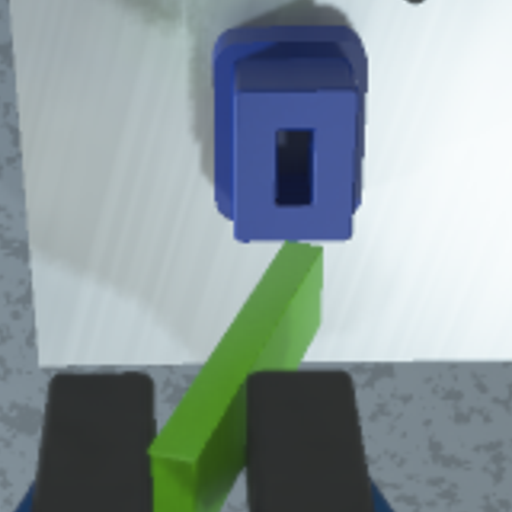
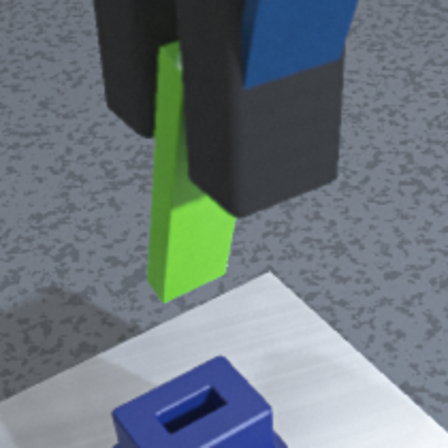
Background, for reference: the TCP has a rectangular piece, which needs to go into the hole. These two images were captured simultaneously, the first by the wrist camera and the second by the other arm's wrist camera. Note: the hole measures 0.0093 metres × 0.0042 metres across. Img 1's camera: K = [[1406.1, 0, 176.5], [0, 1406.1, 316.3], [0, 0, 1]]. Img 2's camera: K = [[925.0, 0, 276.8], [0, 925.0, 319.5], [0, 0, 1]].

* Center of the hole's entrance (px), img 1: (295, 168)
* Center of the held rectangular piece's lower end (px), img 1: (303, 282)
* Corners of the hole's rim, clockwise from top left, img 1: (277, 130), (315, 129), (312, 205), (276, 205)
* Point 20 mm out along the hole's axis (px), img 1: (308, 248)
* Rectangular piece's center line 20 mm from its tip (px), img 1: (242, 385)
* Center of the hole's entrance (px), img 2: (191, 409)
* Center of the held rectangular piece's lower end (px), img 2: (186, 277)
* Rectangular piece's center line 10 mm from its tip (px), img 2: (192, 230)
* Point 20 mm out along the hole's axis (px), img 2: (175, 304)
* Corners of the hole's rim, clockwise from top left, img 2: (155, 414), (211, 385), (227, 403), (170, 433)
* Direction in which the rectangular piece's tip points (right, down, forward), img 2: [-0.15, 0.50, 0.86]
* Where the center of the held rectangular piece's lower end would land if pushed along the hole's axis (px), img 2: (204, 406)
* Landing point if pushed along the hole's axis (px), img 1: (288, 182)
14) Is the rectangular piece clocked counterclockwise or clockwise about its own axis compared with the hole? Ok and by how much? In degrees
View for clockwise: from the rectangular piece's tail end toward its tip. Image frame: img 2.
0 degrees
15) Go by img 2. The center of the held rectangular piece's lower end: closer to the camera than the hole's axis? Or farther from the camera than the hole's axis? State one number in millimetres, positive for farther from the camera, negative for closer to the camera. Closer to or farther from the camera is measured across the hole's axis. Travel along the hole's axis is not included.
0
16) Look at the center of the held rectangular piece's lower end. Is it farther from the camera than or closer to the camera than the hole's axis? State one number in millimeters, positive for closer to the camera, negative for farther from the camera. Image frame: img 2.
0
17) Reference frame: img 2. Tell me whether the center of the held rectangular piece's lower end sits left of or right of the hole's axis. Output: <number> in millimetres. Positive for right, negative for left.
2
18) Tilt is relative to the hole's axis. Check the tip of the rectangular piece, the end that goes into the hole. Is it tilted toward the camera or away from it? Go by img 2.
Away from it
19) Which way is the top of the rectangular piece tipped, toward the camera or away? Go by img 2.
toward
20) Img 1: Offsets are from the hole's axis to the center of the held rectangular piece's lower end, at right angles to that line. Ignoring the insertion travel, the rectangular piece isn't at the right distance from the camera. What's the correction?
Bring it closer to the camera.
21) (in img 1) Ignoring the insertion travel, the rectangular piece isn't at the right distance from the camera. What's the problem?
It's too far from the camera.
